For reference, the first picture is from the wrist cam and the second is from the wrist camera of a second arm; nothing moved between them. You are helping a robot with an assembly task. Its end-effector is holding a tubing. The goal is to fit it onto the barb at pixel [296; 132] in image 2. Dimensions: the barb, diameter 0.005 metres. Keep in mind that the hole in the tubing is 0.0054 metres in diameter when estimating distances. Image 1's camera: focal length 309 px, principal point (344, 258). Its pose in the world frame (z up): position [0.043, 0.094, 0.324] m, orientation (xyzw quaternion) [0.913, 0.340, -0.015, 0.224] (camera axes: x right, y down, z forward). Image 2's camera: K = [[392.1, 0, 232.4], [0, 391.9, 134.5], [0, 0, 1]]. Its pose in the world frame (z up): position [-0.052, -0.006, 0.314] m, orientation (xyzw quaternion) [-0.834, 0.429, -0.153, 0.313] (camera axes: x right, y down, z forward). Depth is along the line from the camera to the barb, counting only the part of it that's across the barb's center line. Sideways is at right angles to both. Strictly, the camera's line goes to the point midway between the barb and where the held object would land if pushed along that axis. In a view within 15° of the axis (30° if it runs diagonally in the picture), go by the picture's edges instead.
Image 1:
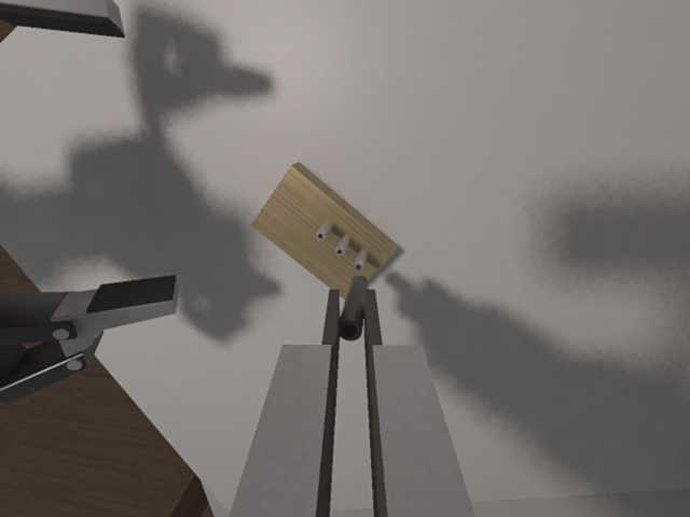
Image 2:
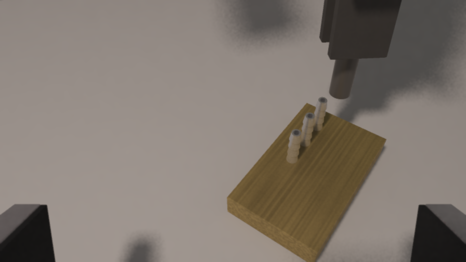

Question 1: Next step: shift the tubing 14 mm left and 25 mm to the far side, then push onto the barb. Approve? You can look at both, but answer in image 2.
Not yet. That move goes the wrong way. Tilt the tubing's back end 2 degrees to the near side, pivoting on its leading end. Shift the tubing 14 mm left and 25 mm to the near side. Then guide it straight on.
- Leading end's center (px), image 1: (359, 283)
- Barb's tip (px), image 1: (320, 236)
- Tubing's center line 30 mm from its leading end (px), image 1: (351, 320)
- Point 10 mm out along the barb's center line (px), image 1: (314, 244)
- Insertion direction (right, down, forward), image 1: [0.18, -0.40, 0.90]
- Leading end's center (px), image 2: (339, 92)
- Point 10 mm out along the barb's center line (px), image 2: (299, 115)
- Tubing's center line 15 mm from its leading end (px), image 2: (346, 64)
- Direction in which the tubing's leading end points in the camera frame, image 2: [0.02, 0.68, 0.73]
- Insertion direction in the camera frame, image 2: [0.01, 0.65, 0.76]
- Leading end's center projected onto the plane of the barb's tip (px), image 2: (338, 97)
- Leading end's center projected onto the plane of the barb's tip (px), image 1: (360, 280)
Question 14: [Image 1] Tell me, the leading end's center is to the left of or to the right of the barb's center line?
Right
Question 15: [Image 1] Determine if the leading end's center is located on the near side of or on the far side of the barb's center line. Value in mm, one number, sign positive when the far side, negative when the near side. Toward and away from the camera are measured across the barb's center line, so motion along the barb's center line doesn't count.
12
